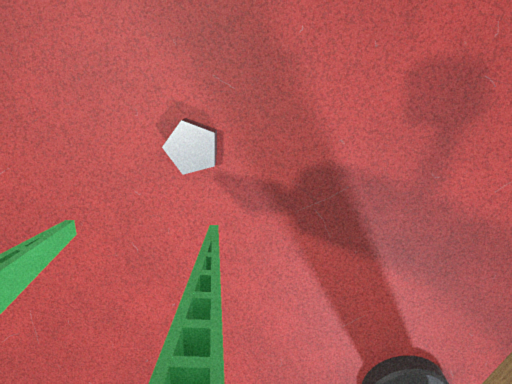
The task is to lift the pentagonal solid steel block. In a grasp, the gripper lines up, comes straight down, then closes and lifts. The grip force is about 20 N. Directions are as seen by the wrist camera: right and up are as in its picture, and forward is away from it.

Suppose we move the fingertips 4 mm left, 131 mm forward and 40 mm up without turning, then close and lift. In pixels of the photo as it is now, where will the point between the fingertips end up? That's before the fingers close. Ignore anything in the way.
(190, 164)

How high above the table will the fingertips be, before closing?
4 mm

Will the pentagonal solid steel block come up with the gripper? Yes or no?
Yes

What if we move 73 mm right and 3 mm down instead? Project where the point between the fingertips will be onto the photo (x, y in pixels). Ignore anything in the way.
(304, 237)

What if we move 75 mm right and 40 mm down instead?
(308, 317)

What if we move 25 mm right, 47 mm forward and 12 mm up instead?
(211, 201)

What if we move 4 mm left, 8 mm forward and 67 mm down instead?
(140, 368)

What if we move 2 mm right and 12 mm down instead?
(147, 256)

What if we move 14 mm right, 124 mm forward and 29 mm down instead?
(210, 249)

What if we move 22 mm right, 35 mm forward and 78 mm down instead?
(203, 362)
